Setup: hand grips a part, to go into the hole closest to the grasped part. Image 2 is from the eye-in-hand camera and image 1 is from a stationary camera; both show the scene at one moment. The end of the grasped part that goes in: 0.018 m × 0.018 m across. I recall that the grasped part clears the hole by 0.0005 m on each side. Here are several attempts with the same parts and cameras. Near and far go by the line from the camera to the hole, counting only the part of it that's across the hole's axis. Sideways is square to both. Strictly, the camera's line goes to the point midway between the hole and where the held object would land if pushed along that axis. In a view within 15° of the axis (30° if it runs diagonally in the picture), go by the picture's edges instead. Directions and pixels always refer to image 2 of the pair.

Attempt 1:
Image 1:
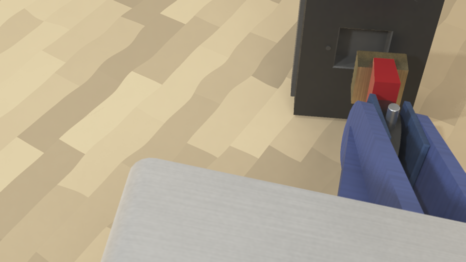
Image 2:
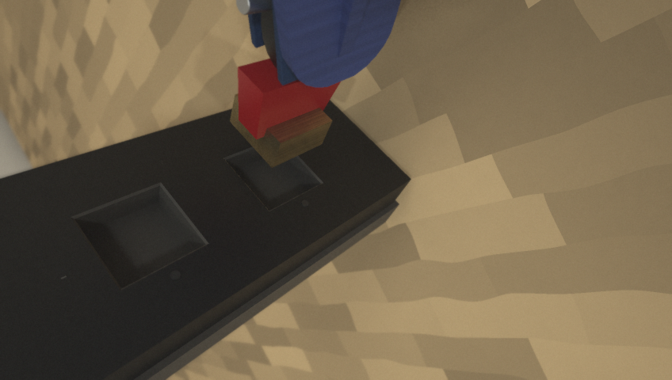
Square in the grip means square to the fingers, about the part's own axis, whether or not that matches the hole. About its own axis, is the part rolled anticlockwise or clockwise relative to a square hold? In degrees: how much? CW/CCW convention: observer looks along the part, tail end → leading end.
11 degrees anticlockwise
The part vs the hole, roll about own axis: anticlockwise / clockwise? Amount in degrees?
0 degrees
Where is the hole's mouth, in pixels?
[275, 170]
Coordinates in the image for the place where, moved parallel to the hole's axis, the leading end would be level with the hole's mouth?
[270, 151]
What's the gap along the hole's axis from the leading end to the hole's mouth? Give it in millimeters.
6.8 mm

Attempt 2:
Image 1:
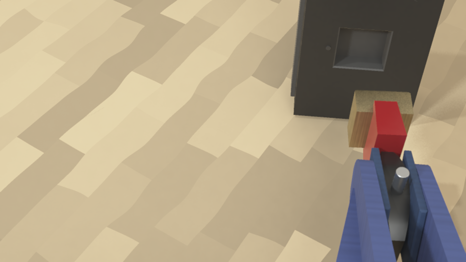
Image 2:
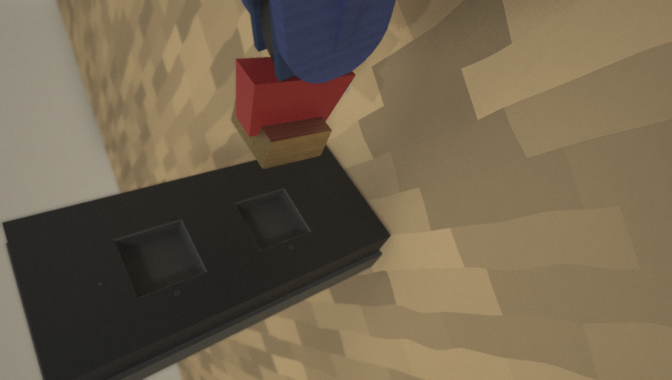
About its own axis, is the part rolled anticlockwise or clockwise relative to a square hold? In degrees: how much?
0 degrees
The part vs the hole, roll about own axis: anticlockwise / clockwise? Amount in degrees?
0 degrees
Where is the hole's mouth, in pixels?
[272, 217]
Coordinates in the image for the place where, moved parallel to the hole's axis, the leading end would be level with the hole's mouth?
[250, 216]
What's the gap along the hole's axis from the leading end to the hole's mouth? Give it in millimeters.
38.1 mm

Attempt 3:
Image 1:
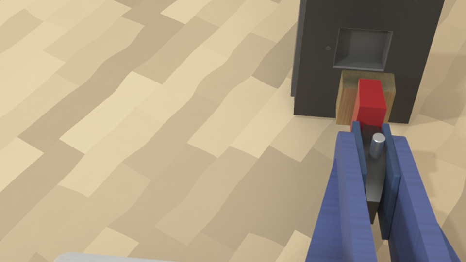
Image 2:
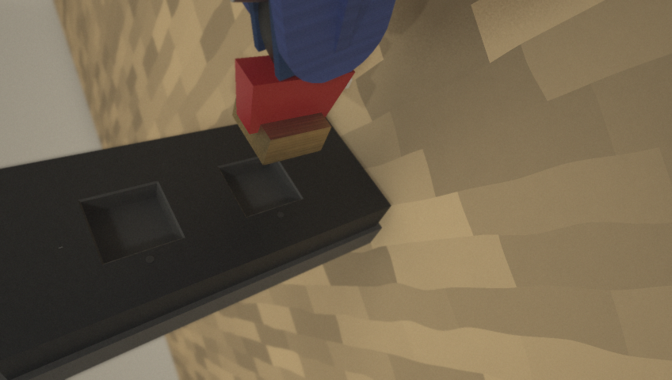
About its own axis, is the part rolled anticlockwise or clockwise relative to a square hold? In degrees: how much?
0 degrees
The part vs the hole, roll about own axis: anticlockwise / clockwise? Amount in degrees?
0 degrees
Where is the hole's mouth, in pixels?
[261, 182]
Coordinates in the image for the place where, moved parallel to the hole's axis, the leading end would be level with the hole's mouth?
[261, 182]
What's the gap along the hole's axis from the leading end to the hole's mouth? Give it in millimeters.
21.6 mm

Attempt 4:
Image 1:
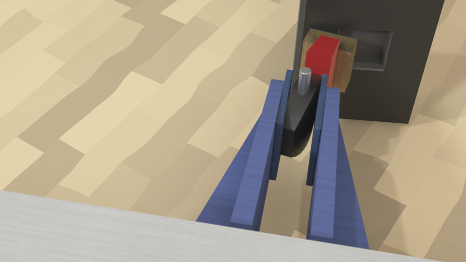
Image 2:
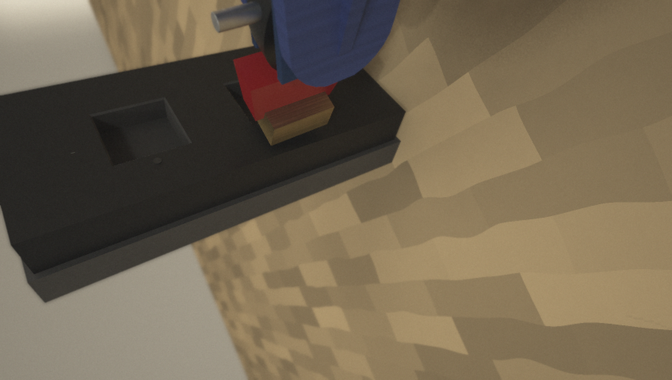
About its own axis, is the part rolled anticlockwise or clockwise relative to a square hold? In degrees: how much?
0 degrees
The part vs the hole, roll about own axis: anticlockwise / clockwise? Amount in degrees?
0 degrees
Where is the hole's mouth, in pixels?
[267, 95]
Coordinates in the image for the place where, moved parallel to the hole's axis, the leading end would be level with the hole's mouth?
[283, 121]
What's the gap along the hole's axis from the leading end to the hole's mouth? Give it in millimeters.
4.1 mm

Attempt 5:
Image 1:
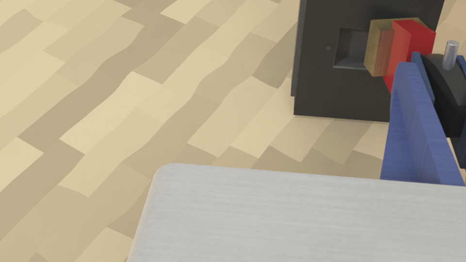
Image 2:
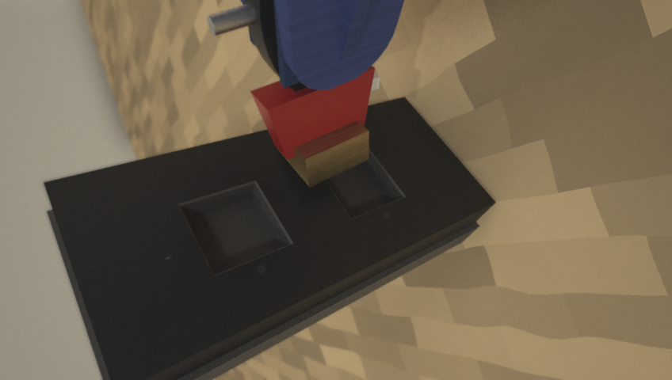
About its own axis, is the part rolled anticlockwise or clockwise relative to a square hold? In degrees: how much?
0 degrees
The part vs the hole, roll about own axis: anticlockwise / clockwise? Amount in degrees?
2 degrees clockwise
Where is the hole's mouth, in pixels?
[360, 180]
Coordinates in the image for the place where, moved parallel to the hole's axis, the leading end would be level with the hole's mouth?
[317, 166]
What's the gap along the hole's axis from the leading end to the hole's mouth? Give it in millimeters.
4.5 mm

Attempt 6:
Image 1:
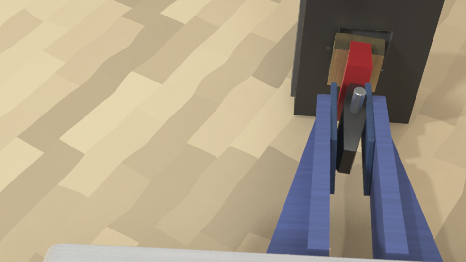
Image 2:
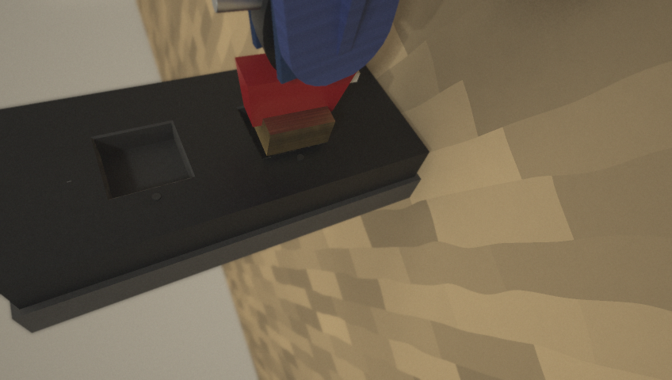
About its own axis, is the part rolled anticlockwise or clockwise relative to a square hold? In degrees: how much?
7 degrees clockwise
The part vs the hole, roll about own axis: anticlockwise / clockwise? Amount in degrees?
2 degrees clockwise
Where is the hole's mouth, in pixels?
[281, 124]
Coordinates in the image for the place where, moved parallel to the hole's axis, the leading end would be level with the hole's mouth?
[285, 129]
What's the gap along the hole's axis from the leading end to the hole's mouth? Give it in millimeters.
2.0 mm
